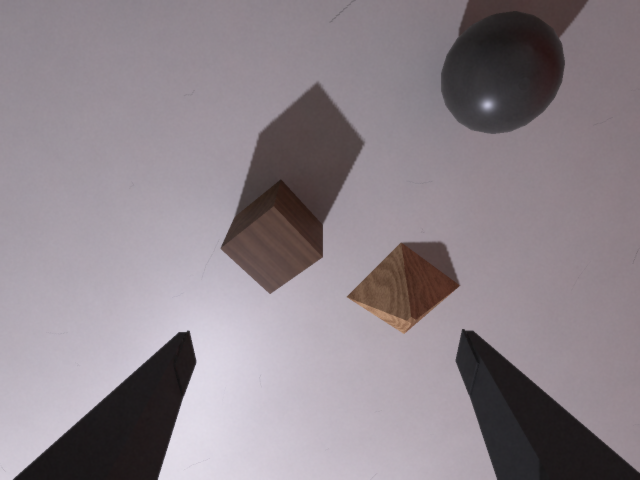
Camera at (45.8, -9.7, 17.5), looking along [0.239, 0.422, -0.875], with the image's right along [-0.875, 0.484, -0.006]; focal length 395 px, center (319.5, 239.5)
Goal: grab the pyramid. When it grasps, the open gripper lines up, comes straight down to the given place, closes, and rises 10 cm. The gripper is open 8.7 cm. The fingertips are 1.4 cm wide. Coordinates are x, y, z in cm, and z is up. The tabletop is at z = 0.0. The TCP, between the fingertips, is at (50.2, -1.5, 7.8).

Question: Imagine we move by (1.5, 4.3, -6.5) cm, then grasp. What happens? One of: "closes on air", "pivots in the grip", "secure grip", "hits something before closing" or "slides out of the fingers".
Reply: hits something before closing

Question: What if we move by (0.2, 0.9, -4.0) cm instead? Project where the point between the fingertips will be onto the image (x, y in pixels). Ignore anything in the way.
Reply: (331, 294)

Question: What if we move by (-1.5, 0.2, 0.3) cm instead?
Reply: (371, 340)
